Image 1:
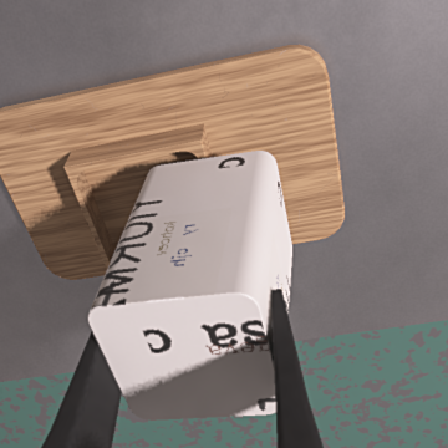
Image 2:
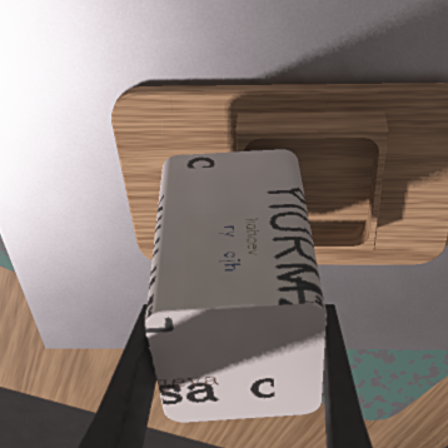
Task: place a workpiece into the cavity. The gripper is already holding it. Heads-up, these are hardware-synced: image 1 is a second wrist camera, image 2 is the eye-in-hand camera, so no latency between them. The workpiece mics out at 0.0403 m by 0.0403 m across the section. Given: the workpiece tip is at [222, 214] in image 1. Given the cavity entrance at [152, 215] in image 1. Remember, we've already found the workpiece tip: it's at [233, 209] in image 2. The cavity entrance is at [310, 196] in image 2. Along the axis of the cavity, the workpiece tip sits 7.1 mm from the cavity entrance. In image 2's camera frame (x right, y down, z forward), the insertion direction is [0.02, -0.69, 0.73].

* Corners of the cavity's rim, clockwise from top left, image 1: [71, 172], [196, 147], [226, 255], [114, 273]
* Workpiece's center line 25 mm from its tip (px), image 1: [211, 262]
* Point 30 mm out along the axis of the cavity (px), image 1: [140, 269]
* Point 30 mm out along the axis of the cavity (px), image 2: [312, 255]
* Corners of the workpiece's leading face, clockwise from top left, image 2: [160, 155], [298, 148], [297, 255], [177, 262]
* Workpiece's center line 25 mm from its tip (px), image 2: [235, 259]
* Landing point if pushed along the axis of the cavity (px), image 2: [235, 196]
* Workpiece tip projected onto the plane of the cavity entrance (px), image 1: [222, 203]

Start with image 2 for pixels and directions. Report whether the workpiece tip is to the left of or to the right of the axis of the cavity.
Left

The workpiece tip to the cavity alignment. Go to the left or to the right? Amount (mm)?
Right, 24 mm

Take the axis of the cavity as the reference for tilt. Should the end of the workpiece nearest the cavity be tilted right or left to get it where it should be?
right

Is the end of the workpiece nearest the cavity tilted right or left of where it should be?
left

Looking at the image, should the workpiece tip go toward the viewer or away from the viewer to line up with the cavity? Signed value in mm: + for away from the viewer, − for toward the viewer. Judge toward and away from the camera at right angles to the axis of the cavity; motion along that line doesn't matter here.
-1

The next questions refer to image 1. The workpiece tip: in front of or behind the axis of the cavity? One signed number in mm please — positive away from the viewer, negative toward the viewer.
-9

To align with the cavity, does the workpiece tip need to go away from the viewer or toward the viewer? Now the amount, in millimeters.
Away, 9 mm
